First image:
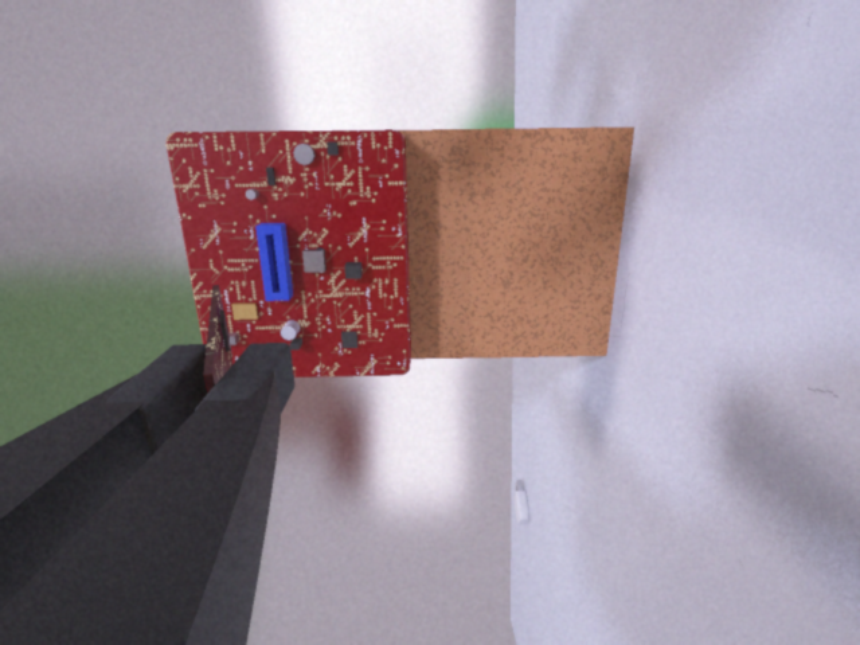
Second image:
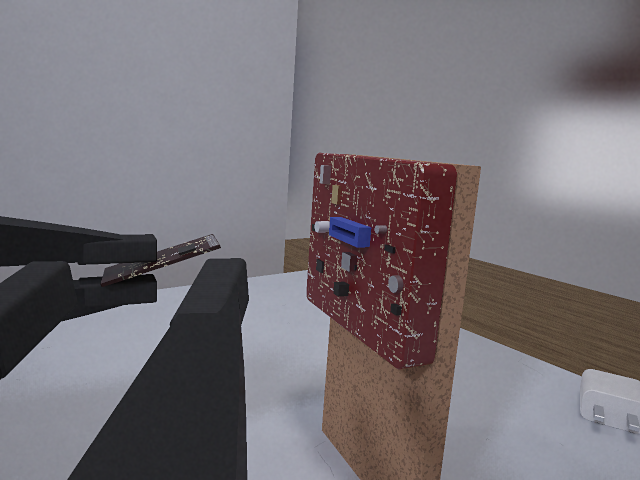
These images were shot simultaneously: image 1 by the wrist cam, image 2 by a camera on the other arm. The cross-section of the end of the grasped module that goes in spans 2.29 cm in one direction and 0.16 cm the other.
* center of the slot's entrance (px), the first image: (272, 264)
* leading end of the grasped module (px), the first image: (223, 321)
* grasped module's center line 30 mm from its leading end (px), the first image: (220, 374)
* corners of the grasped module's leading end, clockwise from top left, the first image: (212, 285), (218, 284), (232, 356), (227, 357)
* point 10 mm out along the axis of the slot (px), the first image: (265, 270)
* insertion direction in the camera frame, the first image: [-0.02, -0.35, 0.94]
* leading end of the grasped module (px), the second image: (216, 240)
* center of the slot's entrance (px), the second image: (342, 231)
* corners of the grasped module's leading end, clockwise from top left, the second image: (213, 233), (220, 244), (221, 248), (214, 236)
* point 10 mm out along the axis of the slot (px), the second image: (325, 231)
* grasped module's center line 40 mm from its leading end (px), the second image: (126, 269)
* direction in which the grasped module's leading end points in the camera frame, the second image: [0.91, -0.31, 0.28]
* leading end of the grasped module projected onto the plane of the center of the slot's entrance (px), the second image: (340, 237)
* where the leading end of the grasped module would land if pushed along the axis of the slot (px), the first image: (281, 267)
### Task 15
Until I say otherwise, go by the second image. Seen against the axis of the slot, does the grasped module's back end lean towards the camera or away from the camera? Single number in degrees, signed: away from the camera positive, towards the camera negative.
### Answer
9.7
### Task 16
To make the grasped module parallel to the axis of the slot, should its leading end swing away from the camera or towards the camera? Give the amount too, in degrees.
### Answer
away, 9.7 degrees
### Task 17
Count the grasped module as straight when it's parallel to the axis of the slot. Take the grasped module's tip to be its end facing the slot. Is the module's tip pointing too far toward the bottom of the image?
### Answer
No
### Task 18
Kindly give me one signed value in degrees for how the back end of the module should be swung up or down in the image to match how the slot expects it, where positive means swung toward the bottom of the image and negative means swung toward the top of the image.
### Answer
-17.1°
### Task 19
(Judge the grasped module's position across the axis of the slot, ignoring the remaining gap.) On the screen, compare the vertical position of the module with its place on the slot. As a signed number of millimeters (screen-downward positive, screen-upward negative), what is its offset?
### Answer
+3.1 mm
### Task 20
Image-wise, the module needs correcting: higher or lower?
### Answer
Higher
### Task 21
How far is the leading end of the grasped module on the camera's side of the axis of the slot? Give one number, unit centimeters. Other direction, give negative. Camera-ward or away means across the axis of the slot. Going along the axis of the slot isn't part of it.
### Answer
-0.23
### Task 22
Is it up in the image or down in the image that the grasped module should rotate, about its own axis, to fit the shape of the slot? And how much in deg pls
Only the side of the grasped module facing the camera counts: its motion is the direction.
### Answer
0.0 degrees
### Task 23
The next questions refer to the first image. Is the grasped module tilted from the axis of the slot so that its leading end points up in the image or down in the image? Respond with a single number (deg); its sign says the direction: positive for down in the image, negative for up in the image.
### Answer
-5.4
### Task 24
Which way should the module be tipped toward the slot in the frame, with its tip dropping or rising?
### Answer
dropping
